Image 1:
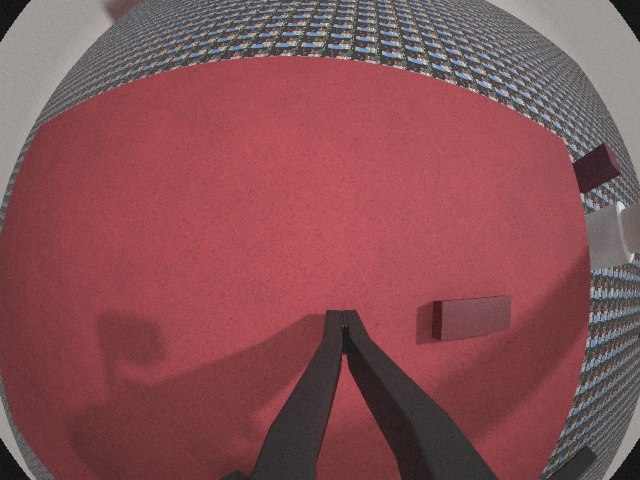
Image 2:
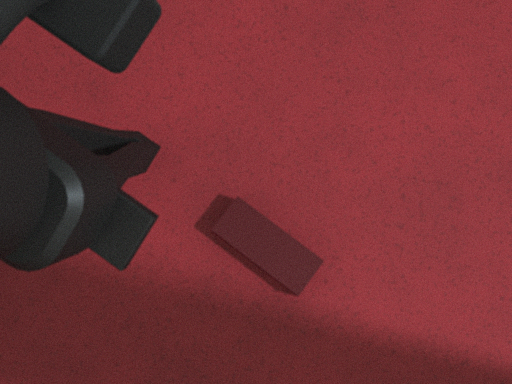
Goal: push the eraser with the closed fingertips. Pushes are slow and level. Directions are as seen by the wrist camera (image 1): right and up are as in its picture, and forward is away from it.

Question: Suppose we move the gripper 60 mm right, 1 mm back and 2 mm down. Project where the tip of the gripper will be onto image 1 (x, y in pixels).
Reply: [444, 321]

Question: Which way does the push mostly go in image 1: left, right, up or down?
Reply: right

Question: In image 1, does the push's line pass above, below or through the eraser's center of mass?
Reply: Through it

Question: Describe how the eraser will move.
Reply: It slides along with almost no turn.
